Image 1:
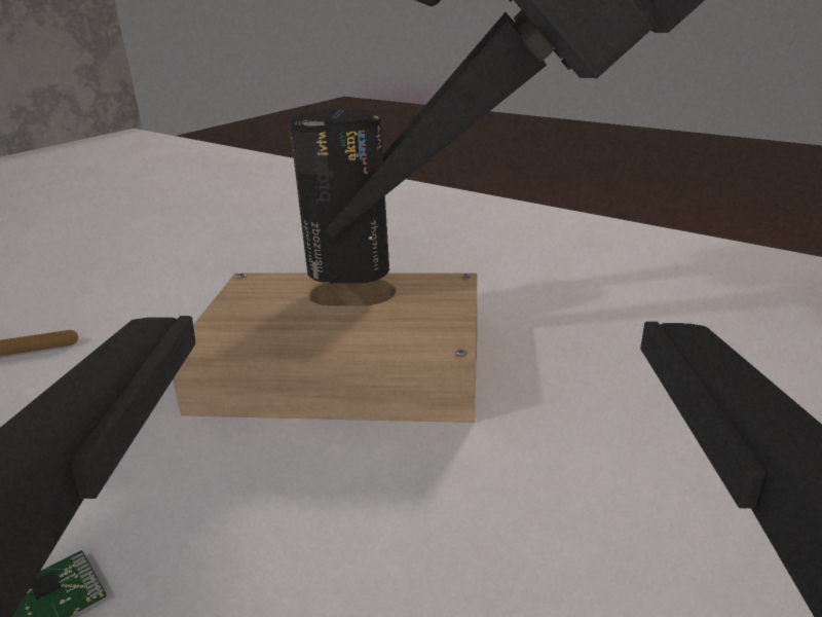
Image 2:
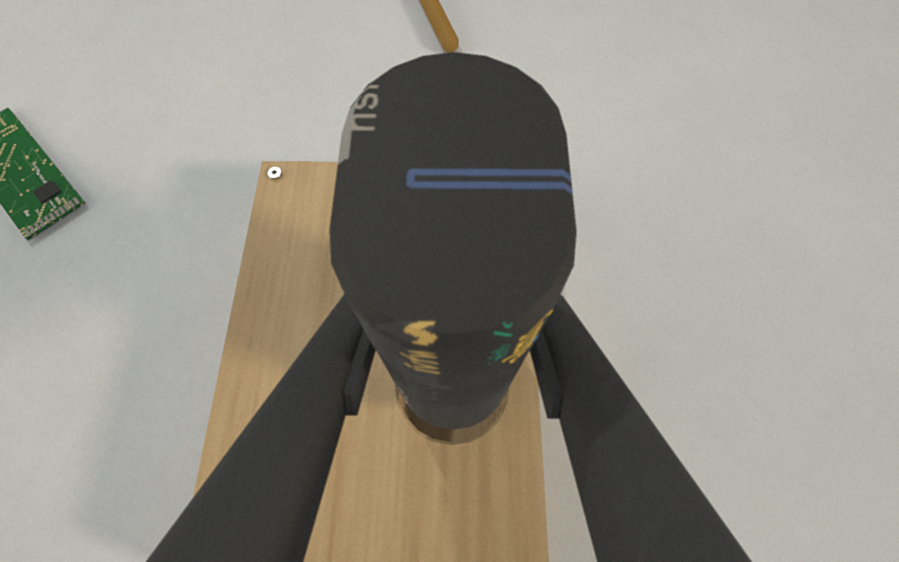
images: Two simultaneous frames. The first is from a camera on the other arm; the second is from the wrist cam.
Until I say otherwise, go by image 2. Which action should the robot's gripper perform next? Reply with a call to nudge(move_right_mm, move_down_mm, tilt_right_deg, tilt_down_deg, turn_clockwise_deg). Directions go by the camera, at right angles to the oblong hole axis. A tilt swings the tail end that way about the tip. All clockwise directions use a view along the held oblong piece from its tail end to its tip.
nudge(-0.3, 0.7, 0, 0, 0)

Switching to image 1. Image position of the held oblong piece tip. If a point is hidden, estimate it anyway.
(348, 272)

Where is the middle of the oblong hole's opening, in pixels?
(351, 292)

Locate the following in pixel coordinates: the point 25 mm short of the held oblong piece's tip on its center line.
(344, 223)

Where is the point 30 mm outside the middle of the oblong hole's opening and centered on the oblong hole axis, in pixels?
(346, 234)

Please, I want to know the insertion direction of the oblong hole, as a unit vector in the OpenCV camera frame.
[0.04, 0.89, 0.45]

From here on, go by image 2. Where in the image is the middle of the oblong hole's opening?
(452, 361)

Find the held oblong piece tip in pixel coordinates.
(453, 349)

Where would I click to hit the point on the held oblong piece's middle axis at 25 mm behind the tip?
(453, 317)

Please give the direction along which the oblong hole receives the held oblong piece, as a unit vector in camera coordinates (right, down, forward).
[0.01, 0.39, 0.92]

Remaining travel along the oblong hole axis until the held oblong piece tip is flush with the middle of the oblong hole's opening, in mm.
10.3 mm

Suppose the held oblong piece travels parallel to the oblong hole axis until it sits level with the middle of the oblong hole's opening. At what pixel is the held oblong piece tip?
(453, 359)

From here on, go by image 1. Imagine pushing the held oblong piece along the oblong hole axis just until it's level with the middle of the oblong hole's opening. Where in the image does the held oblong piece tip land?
(350, 291)
